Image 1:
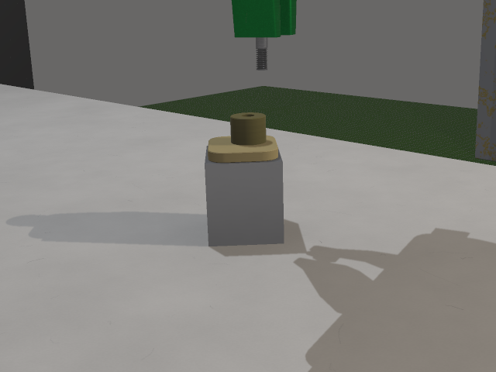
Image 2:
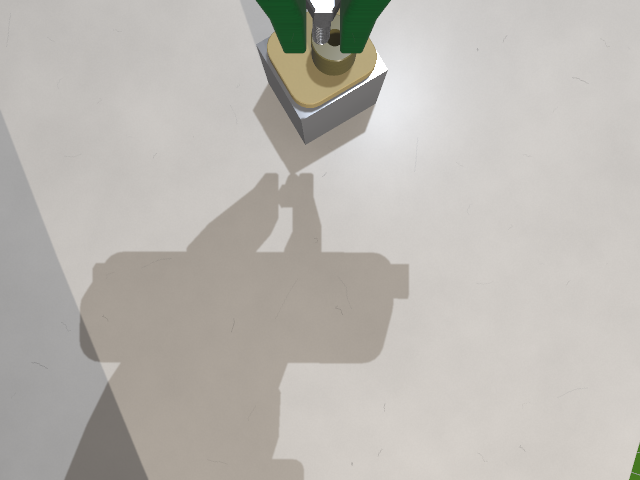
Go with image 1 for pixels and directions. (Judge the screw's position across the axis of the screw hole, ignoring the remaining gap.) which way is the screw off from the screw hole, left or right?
right

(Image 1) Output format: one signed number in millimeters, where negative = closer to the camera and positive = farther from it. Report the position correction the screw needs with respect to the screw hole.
10
